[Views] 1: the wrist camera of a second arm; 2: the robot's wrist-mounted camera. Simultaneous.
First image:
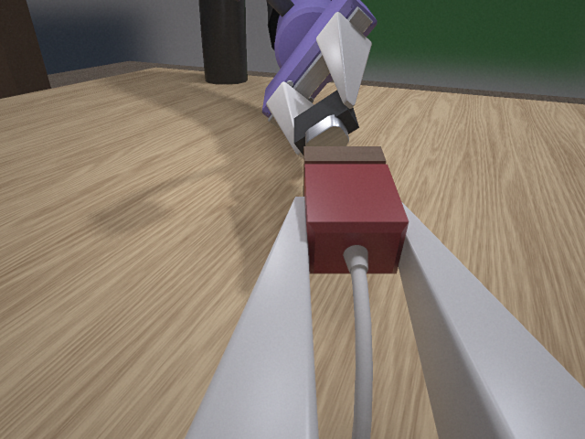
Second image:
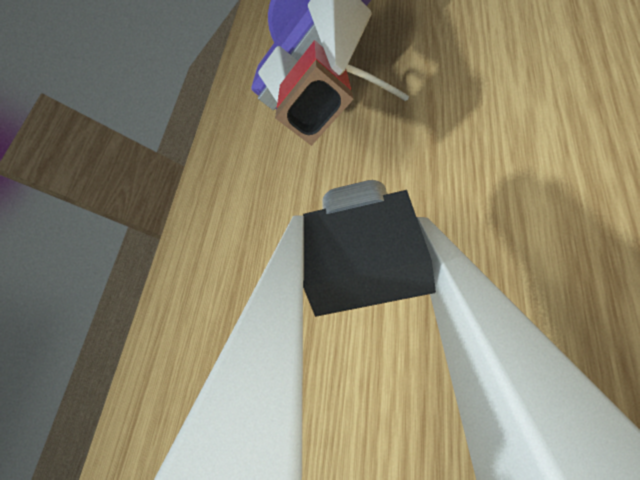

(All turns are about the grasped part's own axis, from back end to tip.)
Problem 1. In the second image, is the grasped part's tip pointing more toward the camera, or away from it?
away
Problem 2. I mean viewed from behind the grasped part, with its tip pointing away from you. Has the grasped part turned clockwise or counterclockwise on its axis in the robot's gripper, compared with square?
counterclockwise
